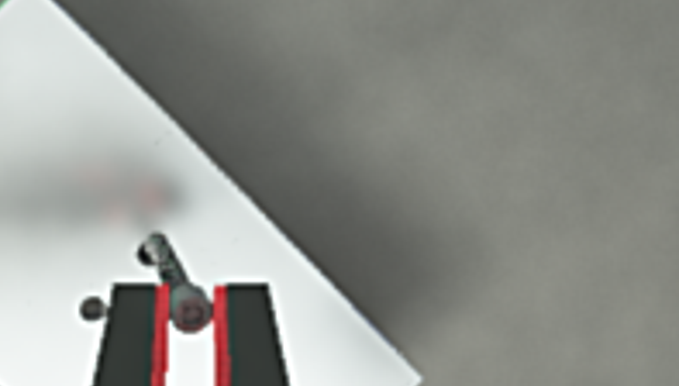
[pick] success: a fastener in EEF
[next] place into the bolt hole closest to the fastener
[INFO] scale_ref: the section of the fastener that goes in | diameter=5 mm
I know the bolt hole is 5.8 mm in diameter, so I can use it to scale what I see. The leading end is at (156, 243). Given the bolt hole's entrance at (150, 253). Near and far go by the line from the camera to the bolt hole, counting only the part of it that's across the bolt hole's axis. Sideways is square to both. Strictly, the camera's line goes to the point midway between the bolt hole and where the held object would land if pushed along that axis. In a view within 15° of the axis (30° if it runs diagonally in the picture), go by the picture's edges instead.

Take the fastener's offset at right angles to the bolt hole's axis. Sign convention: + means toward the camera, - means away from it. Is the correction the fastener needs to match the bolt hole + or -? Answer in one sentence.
The correction is -.
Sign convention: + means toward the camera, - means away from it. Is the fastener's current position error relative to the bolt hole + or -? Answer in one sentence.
The error is +.
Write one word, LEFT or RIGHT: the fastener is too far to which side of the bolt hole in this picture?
RIGHT
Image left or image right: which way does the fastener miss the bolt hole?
Image right
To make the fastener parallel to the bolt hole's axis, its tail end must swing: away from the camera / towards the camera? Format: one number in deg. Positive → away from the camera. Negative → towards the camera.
-2
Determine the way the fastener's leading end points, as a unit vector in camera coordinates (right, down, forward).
[-0.23, -0.27, 0.94]
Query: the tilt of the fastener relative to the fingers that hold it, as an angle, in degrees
19°
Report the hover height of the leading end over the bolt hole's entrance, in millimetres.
4.6 mm
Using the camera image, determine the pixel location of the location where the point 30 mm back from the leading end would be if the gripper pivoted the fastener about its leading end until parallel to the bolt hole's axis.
(190, 304)
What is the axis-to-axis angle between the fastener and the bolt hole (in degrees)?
2°
